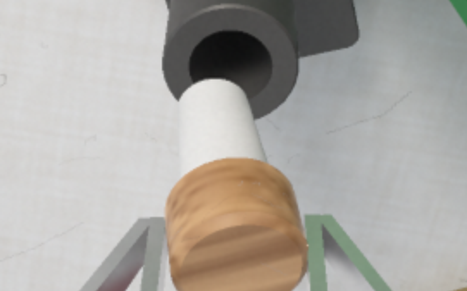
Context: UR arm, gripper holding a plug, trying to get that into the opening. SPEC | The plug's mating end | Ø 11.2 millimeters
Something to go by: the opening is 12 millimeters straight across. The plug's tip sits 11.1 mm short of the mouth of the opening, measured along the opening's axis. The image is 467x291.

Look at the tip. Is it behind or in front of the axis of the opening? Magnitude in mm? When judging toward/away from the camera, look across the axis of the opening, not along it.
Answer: 0 mm
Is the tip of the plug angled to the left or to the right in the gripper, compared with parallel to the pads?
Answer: left
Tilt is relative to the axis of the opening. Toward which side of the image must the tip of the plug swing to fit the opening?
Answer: Right
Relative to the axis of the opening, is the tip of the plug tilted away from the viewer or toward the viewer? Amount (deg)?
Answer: toward, 5°
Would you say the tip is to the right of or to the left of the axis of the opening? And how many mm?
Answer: left, 2 mm
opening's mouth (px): (230, 67)
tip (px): (212, 108)
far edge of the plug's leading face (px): (211, 136)
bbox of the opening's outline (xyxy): [189, 30, 272, 102]
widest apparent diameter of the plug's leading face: 71 px
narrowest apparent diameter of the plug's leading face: 57 px
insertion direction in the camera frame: [-0.02, -0.49, 0.87]
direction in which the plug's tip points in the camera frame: [-0.15, -0.56, 0.81]
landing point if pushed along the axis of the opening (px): (215, 67)
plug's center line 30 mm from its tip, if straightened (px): (205, 250)
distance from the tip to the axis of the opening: 2 mm
